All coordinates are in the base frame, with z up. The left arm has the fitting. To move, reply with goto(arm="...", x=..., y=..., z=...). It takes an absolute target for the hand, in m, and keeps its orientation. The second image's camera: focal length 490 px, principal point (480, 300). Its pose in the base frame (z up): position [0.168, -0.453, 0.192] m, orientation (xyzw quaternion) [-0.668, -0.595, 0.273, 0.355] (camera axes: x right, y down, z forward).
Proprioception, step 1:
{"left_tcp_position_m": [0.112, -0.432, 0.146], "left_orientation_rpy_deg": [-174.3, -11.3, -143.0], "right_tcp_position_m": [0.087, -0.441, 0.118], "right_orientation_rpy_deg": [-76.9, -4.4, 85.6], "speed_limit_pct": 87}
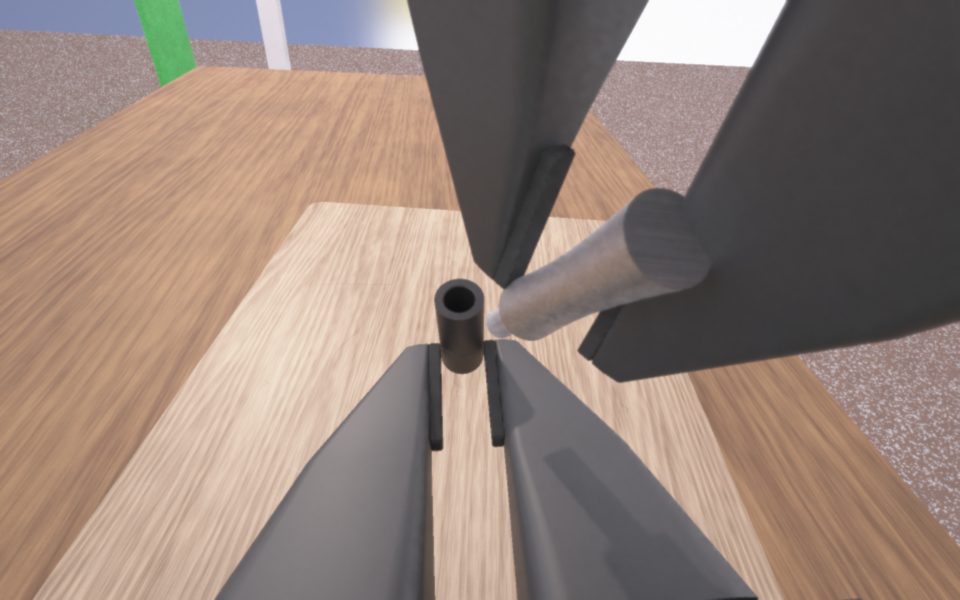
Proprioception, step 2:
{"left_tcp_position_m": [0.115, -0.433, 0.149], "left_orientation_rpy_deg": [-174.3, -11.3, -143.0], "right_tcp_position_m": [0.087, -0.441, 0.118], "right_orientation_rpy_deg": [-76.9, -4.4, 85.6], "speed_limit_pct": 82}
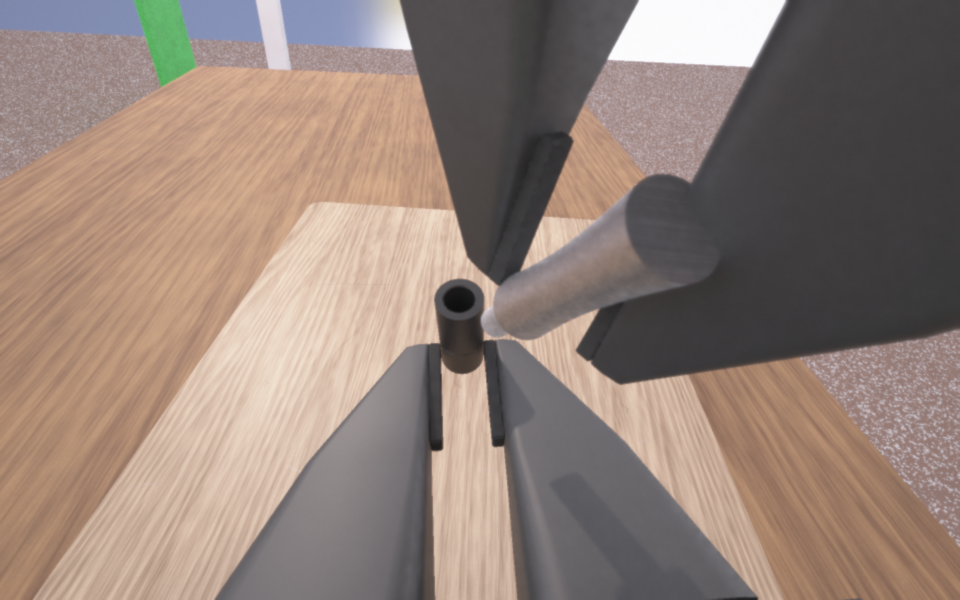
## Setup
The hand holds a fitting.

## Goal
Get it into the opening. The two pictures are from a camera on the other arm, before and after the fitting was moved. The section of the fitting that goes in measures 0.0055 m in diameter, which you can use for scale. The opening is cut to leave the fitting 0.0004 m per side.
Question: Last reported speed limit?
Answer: 82%
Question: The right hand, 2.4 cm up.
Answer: goto(arm="right", x=0.087, y=-0.441, z=0.142)
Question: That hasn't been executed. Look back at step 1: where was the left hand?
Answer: [0.112, -0.432, 0.146]
